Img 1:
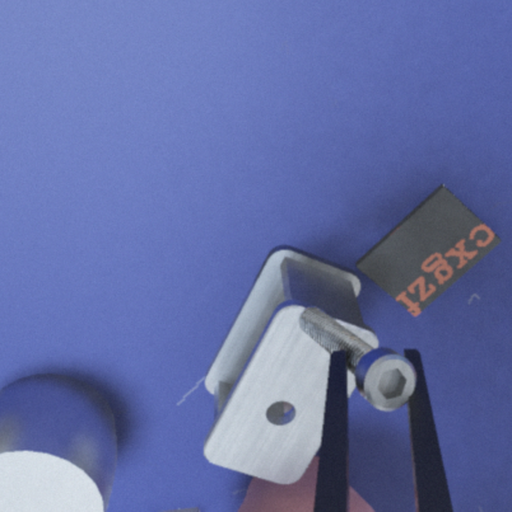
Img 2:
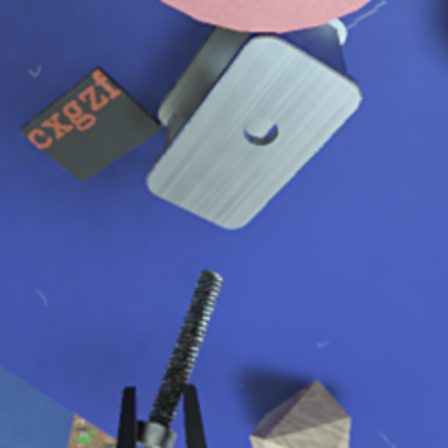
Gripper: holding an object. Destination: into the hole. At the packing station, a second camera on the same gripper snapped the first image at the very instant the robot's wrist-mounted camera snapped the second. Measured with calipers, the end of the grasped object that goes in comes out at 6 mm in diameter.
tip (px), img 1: (311, 319)
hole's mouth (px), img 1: (280, 413)
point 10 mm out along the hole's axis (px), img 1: (284, 443)
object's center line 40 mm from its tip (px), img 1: (386, 379)
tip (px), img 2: (212, 275)
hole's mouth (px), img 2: (260, 131)
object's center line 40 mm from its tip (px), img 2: (152, 438)
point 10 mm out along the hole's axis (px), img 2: (261, 163)
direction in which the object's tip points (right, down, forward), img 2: [0.37, -0.85, 0.38]
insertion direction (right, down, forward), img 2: [0.18, -0.70, 0.69]
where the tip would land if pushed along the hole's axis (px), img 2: (215, 239)
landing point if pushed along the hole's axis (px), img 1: (305, 291)
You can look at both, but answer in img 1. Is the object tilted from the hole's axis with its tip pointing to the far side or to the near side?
far side
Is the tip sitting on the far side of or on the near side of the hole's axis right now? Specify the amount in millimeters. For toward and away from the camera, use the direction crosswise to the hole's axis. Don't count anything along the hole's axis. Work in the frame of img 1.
near side, 33.4 mm
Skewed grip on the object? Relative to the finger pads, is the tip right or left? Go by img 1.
left
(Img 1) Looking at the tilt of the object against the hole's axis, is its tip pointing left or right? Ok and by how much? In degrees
left, 14 degrees
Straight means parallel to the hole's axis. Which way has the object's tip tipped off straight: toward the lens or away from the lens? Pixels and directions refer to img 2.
Toward the lens, by 18°.
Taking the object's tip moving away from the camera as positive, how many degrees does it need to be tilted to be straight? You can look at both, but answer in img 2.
18°
